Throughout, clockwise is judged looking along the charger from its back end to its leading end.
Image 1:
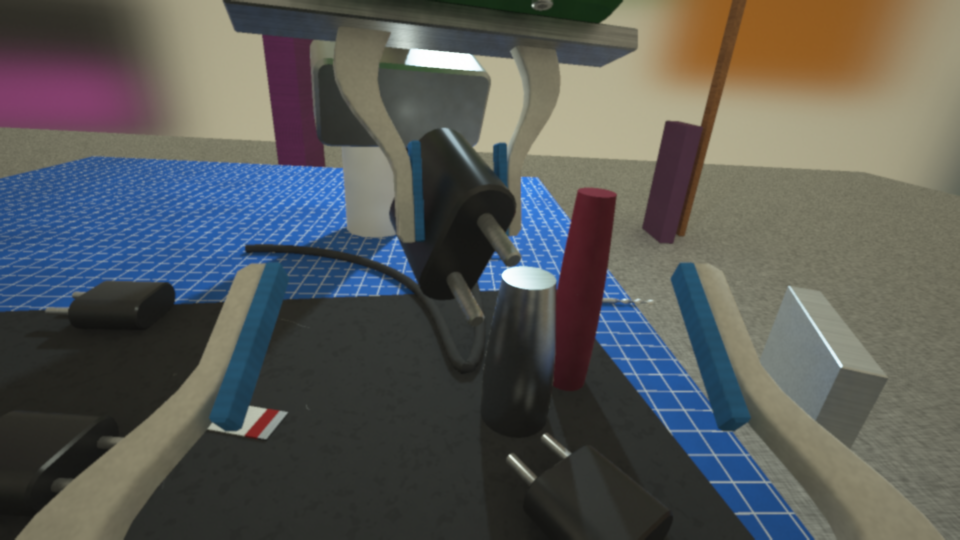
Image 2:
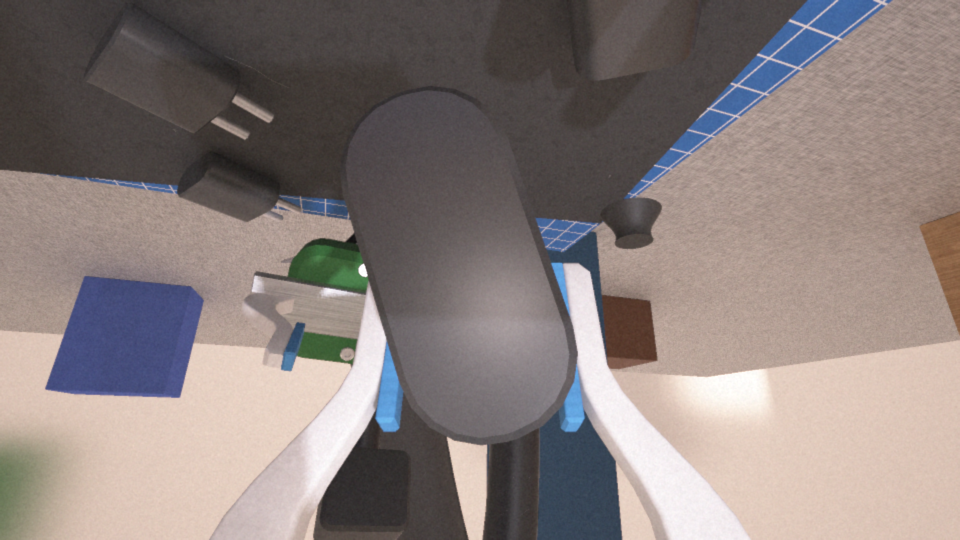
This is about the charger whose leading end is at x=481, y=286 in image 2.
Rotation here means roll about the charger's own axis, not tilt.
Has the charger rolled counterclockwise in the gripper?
yes
